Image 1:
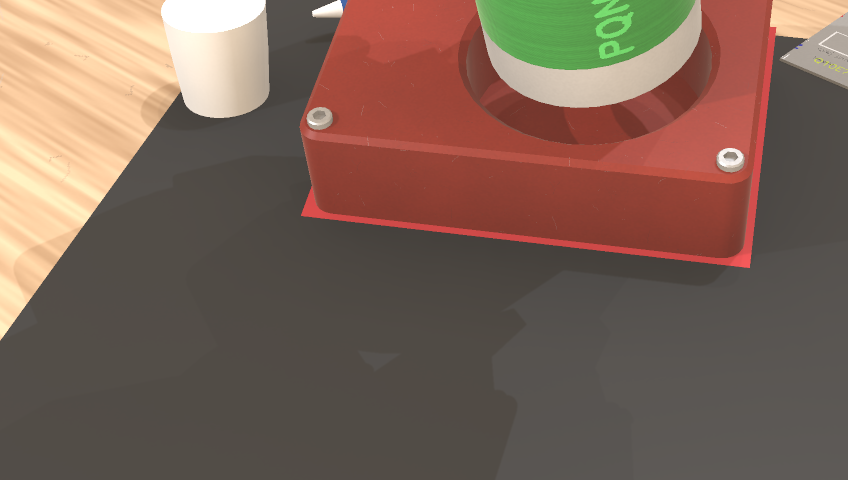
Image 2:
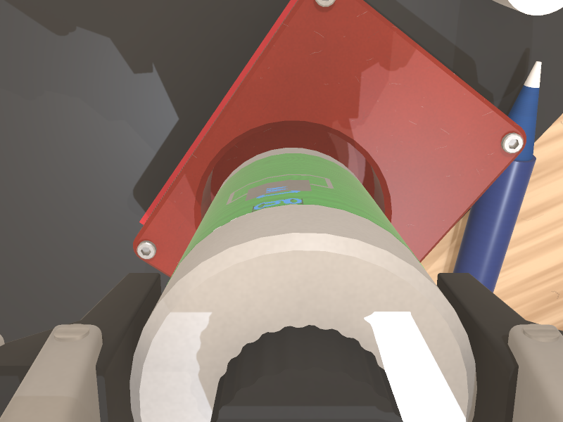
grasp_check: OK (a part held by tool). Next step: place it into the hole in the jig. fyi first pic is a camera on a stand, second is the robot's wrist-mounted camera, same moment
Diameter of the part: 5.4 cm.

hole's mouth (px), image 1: (587, 51)
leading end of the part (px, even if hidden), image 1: (593, 34)
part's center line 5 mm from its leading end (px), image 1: (591, 19)
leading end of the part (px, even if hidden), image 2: (291, 228)
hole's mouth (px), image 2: (292, 218)
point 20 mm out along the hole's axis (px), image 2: (292, 242)
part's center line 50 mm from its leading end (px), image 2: (295, 284)
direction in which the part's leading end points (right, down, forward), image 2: [0.00, -0.24, 0.97]
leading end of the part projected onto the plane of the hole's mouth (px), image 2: (291, 222)
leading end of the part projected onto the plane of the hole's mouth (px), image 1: (593, 50)

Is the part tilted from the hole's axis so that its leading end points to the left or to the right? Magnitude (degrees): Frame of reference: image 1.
right, 7°

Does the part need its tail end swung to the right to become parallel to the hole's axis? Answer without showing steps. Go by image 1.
yes

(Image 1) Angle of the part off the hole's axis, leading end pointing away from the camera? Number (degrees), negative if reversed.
+2

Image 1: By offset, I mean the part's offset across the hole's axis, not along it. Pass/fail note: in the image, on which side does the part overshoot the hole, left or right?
Right

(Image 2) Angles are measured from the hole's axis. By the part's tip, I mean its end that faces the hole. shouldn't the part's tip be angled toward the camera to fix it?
yes

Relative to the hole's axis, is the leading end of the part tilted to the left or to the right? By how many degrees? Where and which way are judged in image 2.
left, 1°
